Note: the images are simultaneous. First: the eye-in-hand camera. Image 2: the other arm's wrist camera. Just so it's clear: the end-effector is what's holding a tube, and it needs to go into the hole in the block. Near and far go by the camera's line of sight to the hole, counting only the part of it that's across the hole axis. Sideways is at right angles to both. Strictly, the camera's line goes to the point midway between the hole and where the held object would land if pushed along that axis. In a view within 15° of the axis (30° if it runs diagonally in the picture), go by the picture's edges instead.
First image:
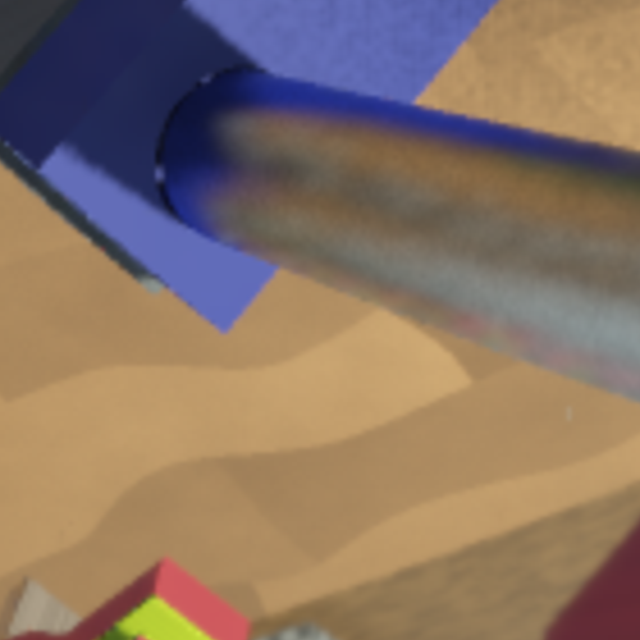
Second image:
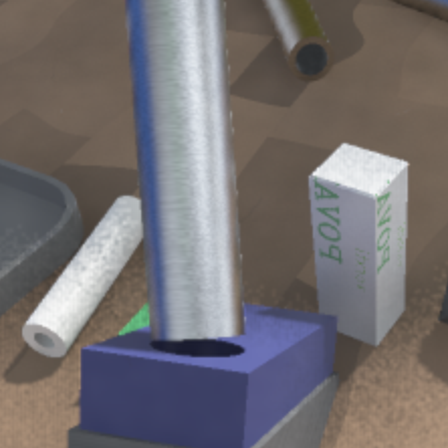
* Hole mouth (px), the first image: [231, 151]
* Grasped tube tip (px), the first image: [241, 157]
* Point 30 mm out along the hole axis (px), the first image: [411, 263]
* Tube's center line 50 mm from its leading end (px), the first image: [562, 253]
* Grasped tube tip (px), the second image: [198, 336]
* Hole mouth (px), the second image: [198, 346]
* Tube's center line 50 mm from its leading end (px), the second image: [179, 59]
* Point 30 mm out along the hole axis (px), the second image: [207, 182]
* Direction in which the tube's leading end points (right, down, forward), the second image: [0.05, 0.99, 0.12]
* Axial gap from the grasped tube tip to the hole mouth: 1.9 mm
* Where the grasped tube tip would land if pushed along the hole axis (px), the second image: [198, 346]
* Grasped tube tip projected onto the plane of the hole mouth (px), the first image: [231, 151]
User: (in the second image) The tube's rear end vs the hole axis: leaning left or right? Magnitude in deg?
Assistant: Left, 7°
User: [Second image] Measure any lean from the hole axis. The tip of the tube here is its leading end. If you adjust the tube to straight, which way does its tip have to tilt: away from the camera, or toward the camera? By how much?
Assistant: Away from the camera, 9 degrees
